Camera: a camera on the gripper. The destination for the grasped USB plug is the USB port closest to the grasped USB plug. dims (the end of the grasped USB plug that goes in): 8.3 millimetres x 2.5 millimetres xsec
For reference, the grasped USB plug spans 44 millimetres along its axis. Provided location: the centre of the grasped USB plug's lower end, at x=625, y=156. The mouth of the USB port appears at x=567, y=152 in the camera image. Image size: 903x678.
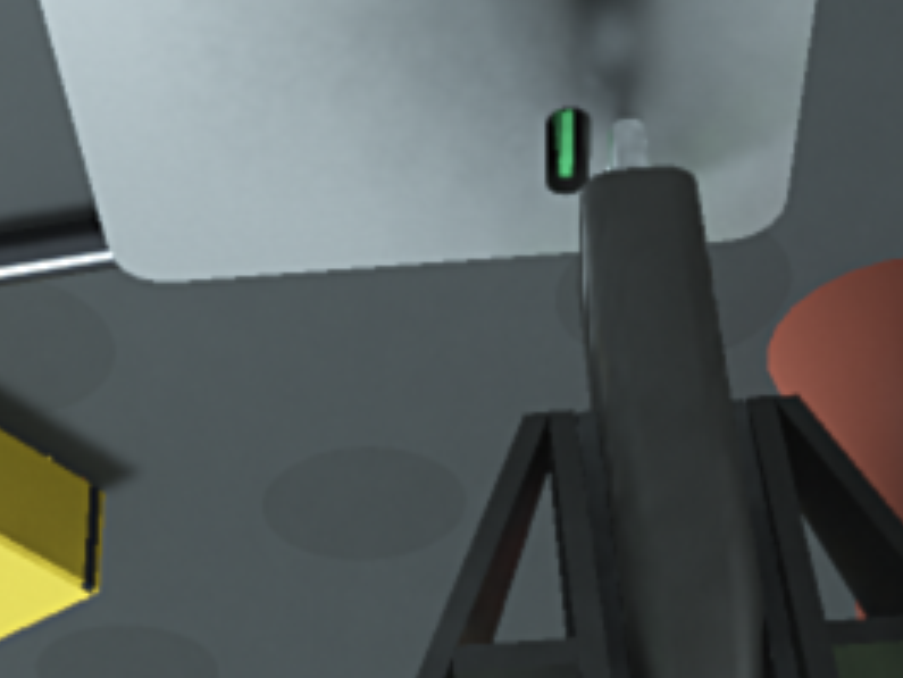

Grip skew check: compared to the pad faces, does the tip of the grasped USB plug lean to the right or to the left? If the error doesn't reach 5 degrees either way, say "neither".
neither
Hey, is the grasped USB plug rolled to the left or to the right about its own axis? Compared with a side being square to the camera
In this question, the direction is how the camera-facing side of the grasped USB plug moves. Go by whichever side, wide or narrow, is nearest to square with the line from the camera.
right
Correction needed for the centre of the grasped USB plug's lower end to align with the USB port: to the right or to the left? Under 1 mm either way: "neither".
left
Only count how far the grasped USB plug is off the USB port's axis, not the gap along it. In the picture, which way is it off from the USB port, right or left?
right
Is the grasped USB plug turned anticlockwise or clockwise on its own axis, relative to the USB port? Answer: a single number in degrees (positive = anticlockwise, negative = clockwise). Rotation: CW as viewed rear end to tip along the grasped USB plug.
0
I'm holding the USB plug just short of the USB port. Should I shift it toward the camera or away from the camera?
I should shift it away from the camera.
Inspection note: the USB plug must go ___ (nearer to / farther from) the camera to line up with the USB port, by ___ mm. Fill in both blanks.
Farther from, 1 mm
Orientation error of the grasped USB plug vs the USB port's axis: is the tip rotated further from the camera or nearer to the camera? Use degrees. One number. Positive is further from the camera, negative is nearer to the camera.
-2
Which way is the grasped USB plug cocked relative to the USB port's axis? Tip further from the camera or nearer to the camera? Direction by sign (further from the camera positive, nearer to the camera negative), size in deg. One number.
-2
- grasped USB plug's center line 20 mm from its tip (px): x=655, y=390
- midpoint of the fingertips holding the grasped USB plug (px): x=658, y=433
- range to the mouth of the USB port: 14.1 cm
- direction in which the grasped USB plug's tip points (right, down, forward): [-0.02, -0.82, 0.57]
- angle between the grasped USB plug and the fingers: 2 degrees
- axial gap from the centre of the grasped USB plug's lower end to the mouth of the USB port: 3 mm
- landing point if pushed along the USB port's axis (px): x=620, y=129
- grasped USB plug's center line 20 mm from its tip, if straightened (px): x=660, y=383
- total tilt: 2 degrees
